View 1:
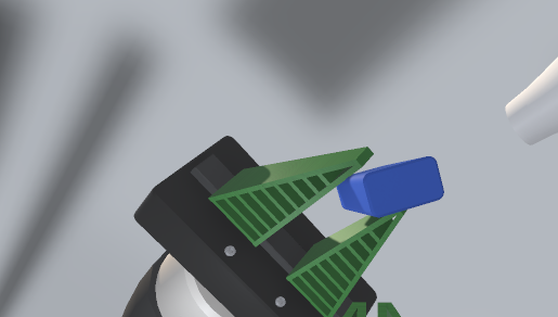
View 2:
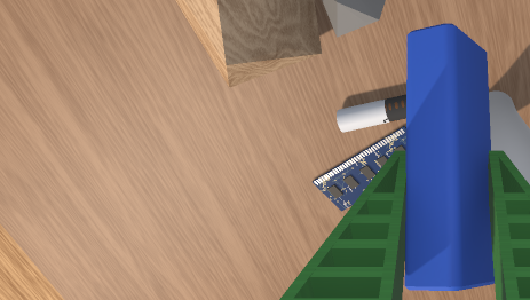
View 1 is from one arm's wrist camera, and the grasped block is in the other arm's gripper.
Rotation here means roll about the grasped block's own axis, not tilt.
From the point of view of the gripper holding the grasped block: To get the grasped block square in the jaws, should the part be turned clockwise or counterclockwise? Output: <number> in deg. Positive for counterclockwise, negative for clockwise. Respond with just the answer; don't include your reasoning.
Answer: -26
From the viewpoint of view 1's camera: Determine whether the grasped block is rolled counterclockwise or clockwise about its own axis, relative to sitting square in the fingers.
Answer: clockwise
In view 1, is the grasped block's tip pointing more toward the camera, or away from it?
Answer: toward
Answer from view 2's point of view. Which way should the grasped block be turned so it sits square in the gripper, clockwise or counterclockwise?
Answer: clockwise
